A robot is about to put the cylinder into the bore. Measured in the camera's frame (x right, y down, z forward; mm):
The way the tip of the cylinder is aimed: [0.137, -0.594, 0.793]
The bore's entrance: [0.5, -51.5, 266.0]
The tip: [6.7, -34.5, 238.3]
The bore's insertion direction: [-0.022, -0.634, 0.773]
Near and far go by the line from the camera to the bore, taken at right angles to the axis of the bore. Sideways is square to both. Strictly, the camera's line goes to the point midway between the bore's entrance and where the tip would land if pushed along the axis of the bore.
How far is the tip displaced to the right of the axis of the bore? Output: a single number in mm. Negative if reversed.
5.8
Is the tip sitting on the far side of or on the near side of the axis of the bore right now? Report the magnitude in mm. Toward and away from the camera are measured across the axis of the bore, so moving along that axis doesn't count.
4.0 mm to the near side
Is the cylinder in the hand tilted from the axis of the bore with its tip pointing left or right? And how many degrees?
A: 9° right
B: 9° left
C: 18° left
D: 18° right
A
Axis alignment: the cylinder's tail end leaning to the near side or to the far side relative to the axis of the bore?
near side
